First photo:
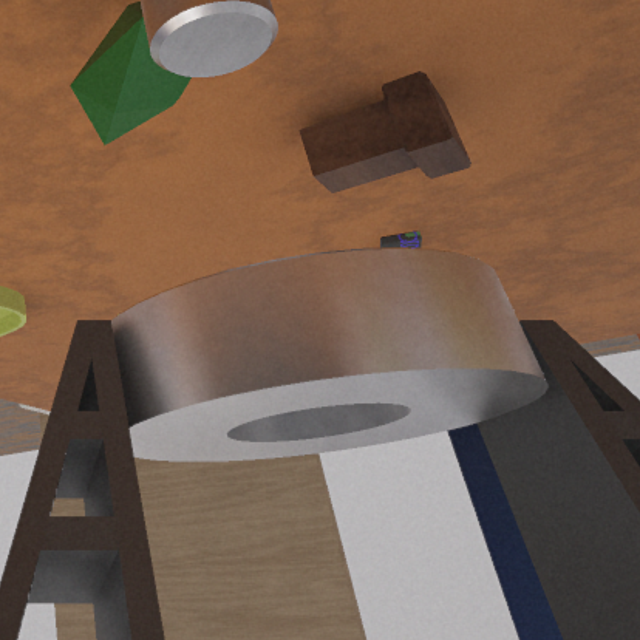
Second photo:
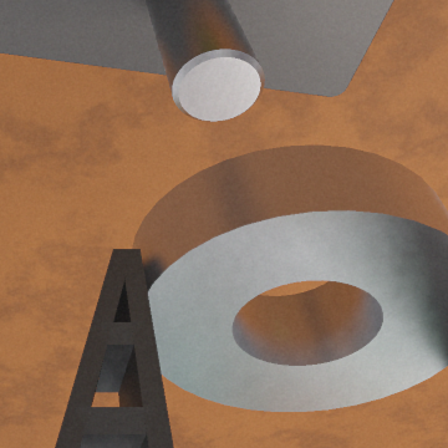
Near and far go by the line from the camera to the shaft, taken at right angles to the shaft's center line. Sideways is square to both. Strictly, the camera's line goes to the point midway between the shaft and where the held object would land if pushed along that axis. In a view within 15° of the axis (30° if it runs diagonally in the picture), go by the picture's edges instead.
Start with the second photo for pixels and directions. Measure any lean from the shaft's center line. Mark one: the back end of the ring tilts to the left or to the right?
left
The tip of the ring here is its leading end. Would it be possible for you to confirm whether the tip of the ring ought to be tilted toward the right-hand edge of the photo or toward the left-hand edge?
It ought to be tilted toward the left-hand edge.
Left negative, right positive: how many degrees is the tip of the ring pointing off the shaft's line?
2°
